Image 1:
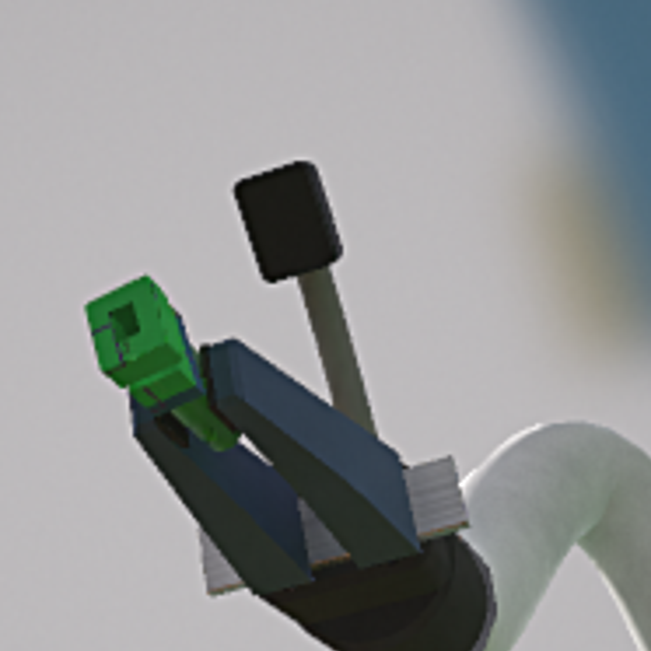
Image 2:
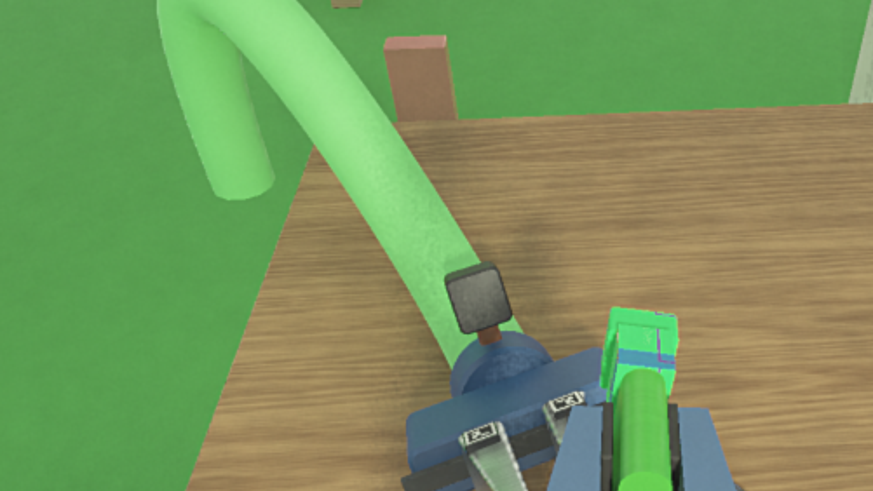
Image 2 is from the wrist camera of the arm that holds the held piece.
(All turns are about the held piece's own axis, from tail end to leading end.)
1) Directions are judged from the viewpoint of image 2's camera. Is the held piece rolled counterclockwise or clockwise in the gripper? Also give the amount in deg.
7.6° clockwise

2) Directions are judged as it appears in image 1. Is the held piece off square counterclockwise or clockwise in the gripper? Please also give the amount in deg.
7.6° counterclockwise

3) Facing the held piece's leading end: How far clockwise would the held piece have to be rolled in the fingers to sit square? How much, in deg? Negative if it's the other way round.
7.6

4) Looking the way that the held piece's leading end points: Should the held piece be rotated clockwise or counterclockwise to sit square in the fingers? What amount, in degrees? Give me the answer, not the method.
7.6° counterclockwise

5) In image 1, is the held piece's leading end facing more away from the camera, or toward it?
toward

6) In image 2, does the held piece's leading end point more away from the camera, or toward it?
away
